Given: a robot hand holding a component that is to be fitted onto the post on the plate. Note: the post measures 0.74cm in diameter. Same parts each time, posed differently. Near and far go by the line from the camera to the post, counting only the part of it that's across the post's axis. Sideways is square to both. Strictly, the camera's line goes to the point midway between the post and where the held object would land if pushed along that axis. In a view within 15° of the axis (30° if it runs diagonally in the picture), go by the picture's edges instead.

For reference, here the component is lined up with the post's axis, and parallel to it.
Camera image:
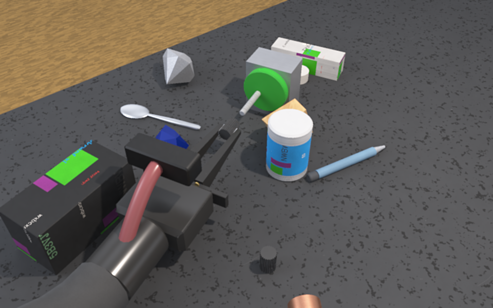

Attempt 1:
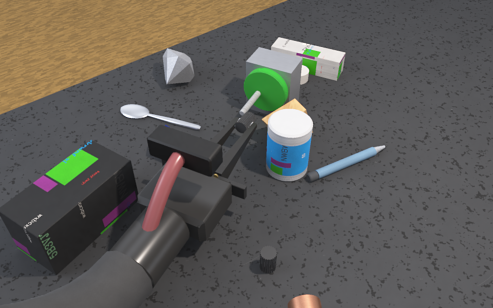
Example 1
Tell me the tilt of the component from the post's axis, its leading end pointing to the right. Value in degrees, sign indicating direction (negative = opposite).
+3
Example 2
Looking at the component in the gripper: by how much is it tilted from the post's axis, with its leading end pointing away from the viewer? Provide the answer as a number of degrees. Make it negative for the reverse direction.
0
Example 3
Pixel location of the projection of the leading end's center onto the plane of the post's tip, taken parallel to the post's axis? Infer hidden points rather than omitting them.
[250, 116]
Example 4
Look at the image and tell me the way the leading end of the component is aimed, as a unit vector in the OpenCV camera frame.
[0.48, -0.59, 0.65]
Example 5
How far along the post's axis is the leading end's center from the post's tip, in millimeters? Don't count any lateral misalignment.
2.1 mm

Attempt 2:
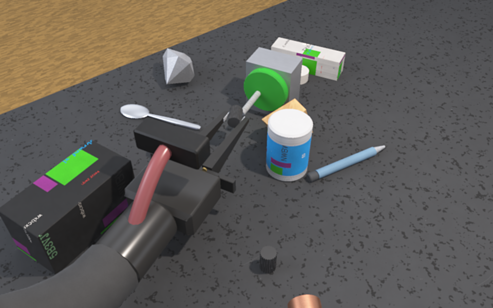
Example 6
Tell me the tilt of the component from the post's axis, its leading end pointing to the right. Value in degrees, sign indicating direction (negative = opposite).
-18
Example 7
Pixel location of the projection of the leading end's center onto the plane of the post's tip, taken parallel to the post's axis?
[239, 106]
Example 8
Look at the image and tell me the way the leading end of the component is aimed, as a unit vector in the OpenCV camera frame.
[0.11, -0.70, 0.71]
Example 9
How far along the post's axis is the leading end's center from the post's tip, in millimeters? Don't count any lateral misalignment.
6.9 mm

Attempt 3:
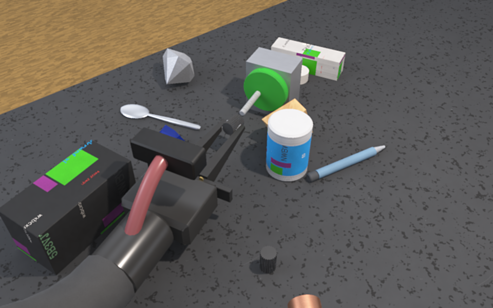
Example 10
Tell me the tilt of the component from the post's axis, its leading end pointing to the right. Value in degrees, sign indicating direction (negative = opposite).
+9
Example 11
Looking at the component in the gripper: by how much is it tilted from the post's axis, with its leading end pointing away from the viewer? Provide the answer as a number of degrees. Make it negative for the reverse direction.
+3
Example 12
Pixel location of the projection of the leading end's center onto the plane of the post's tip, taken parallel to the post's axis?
[243, 114]
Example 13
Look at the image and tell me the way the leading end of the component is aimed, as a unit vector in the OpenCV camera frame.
[0.54, -0.49, 0.68]
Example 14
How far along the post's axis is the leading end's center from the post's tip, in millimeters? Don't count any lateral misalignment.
12.8 mm

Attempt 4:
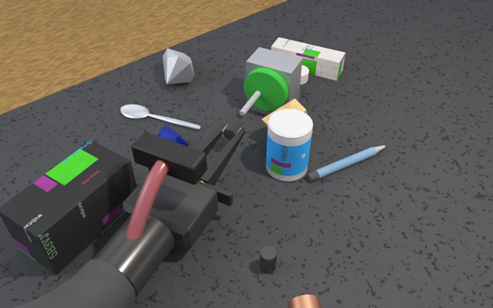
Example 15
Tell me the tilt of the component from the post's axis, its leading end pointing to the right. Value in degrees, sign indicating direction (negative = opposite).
-6
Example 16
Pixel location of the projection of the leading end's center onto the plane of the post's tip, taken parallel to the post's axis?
[241, 116]
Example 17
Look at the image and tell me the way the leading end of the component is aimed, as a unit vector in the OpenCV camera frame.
[0.35, -0.67, 0.66]
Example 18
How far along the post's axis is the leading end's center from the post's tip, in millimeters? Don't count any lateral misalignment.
13.4 mm

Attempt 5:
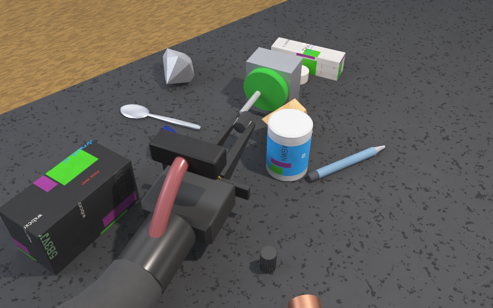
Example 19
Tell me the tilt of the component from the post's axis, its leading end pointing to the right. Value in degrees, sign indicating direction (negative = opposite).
-3
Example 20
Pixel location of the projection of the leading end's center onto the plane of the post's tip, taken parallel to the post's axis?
[249, 113]
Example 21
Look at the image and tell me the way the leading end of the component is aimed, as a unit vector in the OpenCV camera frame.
[0.40, -0.64, 0.65]
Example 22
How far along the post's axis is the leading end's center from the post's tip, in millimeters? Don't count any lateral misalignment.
4.8 mm

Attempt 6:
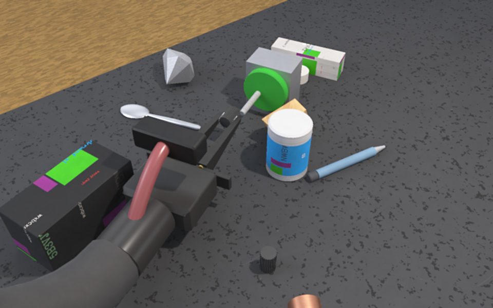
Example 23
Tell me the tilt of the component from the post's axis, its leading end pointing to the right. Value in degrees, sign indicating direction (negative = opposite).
+1
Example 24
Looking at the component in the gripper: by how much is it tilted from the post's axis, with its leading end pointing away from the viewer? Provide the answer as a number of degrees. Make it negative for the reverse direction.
-2
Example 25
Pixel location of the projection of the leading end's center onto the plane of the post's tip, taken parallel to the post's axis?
[234, 111]
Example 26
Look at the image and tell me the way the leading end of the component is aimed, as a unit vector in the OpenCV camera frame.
[0.48, -0.63, 0.62]
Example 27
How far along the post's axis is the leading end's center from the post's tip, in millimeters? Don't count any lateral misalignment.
0.5 mm

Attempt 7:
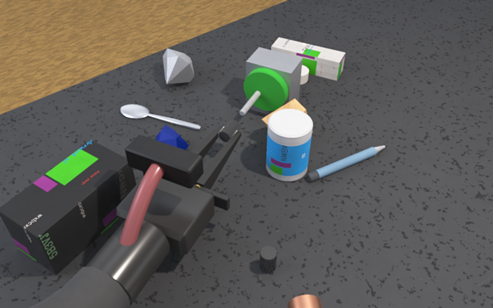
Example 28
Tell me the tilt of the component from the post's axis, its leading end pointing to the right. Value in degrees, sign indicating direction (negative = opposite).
+1
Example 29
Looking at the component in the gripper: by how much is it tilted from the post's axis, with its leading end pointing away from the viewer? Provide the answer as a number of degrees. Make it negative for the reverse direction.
-2
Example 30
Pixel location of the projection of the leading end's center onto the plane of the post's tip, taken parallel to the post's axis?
[244, 113]
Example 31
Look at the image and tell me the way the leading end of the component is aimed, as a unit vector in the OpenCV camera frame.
[0.48, -0.63, 0.61]
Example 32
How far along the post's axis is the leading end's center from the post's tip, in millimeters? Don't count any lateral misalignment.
24.8 mm
